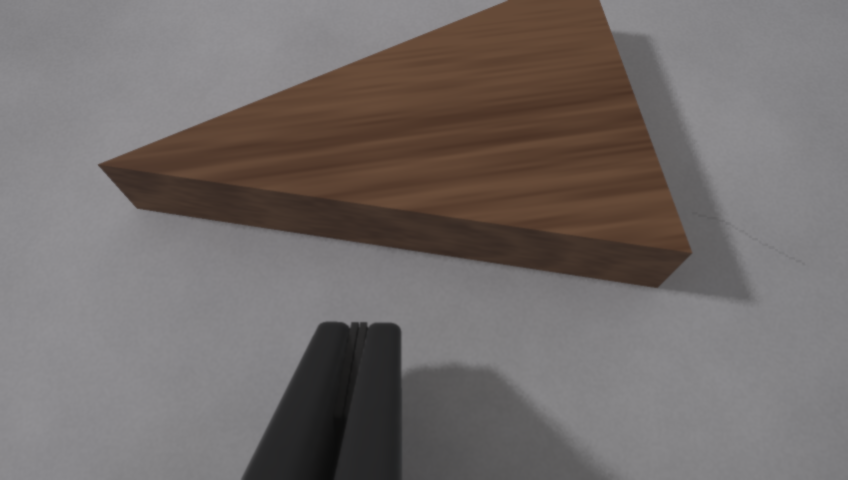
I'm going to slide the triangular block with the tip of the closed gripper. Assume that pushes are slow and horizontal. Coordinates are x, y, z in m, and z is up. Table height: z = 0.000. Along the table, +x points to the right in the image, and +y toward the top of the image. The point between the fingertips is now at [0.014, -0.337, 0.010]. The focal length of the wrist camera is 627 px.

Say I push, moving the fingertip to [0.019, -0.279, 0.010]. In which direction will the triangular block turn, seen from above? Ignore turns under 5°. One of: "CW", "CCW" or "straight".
CW
